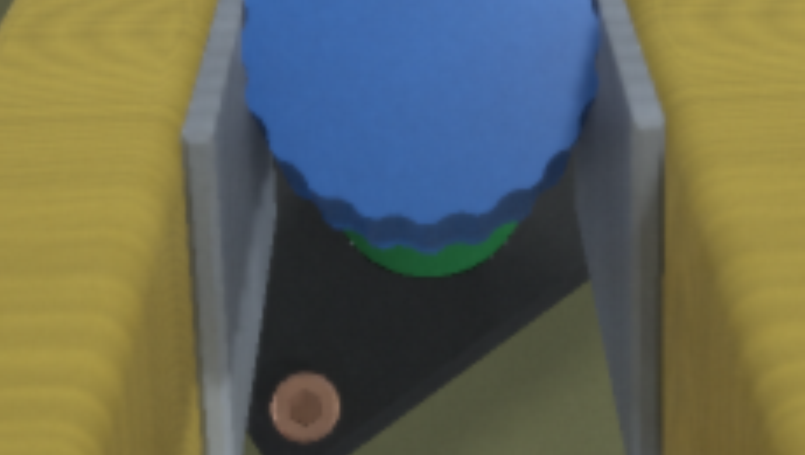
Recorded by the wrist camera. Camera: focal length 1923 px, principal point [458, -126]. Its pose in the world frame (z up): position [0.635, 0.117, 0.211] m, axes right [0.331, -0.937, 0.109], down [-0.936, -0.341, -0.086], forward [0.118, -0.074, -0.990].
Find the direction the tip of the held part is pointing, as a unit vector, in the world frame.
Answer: [-0.17, -0.17, -0.97]
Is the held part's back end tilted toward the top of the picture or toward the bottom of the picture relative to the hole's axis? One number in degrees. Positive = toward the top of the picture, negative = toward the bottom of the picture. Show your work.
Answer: Tip at [428, 175]
50 mm back along its center line: [421, 49]
If it were straight, that would be at [432, 124]
The difference has a component of 75.3 px toward the top of the picture
At about 17.18 px/mm, that's 75.3 / 17.18 = 4.4 mm
Its back end leans asin(4.4 / 50) = 5° that way, so its tip points toward the bottom of the picture
Answer: 5
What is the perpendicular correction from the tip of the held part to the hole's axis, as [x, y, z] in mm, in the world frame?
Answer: [0.2, 0.1, 0.0]
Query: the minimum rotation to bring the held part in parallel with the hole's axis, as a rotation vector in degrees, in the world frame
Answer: [2, -4, 0]
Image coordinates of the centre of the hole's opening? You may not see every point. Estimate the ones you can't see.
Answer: [427, 178]
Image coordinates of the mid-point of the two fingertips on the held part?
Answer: [421, 70]
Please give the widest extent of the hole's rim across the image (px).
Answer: 200
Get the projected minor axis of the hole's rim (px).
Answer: 197
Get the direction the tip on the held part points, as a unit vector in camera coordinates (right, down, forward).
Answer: [-0.01, 0.30, 0.95]
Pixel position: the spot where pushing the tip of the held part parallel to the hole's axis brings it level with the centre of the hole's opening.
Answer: [428, 181]
